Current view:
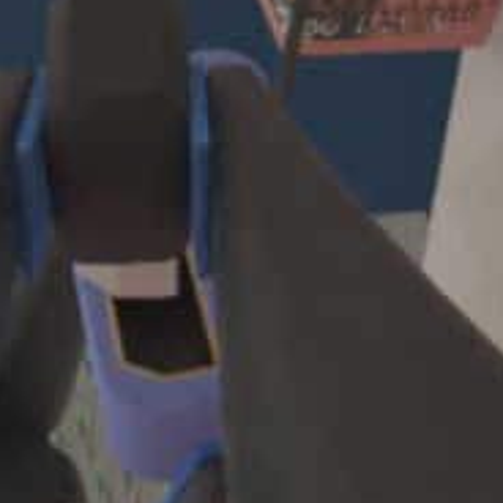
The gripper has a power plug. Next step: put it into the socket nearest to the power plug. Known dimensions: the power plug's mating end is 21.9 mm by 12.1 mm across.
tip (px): (128, 223)
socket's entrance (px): (156, 306)
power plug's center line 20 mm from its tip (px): (121, 123)
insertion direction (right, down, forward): [0.01, 0.72, 0.69]
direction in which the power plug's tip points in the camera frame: [0.01, 0.72, 0.69]
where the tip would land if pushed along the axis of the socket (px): (136, 338)

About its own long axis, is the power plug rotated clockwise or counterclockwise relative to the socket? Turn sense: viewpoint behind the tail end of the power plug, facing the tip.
clockwise

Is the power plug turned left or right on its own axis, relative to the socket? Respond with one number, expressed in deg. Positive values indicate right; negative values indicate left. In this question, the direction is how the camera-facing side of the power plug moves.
-11

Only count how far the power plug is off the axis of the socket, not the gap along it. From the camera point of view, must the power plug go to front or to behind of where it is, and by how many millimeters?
To behind, 4.9 mm

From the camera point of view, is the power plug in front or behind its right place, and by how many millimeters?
In front, 4.9 mm

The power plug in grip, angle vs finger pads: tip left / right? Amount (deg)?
0°

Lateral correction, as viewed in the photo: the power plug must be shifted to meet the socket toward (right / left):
Right

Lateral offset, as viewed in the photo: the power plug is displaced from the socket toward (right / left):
Left
